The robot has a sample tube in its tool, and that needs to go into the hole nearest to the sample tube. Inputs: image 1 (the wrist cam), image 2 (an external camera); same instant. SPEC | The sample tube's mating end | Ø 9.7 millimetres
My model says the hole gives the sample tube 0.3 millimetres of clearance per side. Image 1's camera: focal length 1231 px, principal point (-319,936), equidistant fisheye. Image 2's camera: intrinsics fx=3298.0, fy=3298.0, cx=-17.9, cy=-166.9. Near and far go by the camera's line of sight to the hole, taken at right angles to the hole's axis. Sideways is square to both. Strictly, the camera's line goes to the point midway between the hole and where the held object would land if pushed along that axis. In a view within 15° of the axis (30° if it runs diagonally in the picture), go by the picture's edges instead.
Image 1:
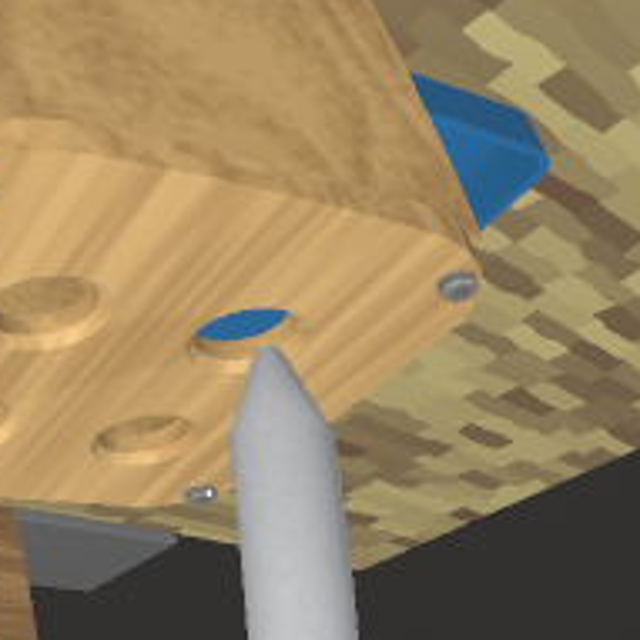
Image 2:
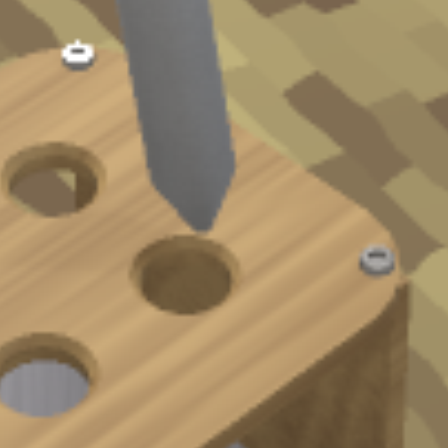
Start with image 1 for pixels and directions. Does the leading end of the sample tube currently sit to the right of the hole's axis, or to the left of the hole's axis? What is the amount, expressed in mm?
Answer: 1.6 mm right
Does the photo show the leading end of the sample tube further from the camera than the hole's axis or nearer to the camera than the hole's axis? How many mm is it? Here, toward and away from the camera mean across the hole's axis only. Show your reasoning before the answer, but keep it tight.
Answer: Image 1: tip at (267,351), hole at (248,342)
Image 2: tip at (202,225), hole at (185,274)
Let g be the gap along the axis, d the offset away from image 1's camera, and s the offset to the right in image 1
s ≈ 1.6 mm
In image 1 it looks 1.2 mm out along the axis: 0.88 g + 0.48 d = 1.2
In image 2 it looks 5.4 mm out along the axis: 0.71 g - 0.7 d - 0.07 s = 5.4
Solving: g = 3.6 mm, d = -4.2 mm
Final answer: 4.2 mm nearer
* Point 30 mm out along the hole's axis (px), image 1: (322,637)
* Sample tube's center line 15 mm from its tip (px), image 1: (289,503)
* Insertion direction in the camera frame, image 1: [-0.09, -0.99, 0.09]
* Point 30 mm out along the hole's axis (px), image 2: (182,71)
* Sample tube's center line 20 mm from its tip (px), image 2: (179,93)
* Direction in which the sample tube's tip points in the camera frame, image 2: [0.17, 0.78, 0.60]
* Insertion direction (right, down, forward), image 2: [0.05, 0.80, 0.60]
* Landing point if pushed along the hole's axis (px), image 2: (202,248)
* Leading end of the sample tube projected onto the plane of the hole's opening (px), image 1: (257,318)
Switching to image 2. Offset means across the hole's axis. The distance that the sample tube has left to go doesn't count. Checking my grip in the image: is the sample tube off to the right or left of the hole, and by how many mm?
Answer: Right, 1.9 mm
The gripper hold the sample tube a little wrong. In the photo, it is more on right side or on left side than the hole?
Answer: Right side
